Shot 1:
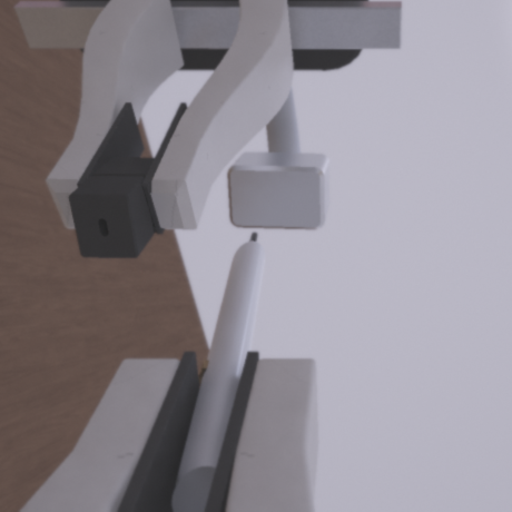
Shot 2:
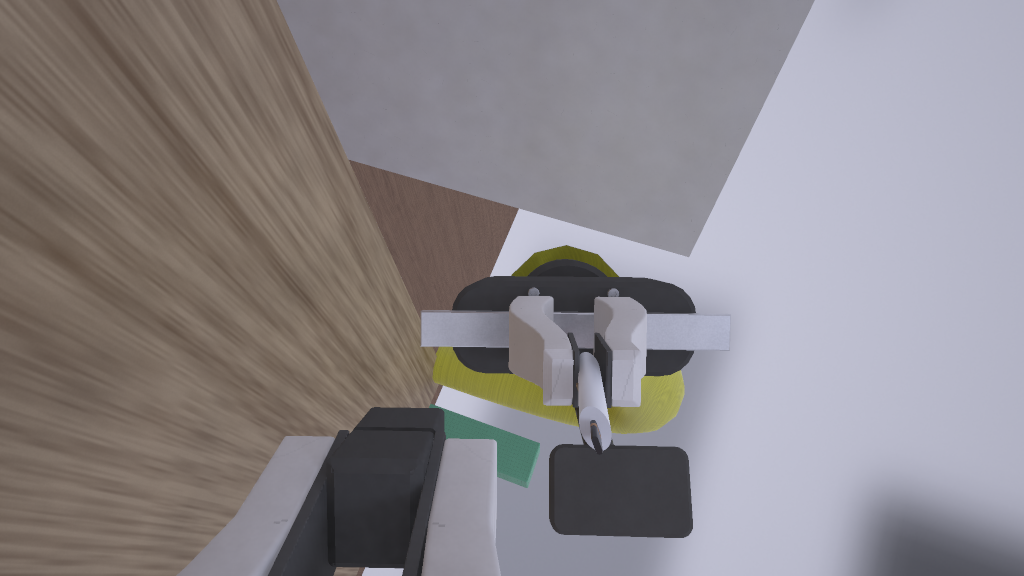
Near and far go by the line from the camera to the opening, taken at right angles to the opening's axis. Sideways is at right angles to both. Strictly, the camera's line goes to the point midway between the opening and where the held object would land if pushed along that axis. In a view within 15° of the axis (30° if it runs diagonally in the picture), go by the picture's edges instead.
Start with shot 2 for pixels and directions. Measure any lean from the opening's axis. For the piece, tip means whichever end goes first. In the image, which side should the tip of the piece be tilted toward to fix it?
Right
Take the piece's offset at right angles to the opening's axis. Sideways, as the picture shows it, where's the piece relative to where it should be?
Too far right
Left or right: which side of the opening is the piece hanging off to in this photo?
right
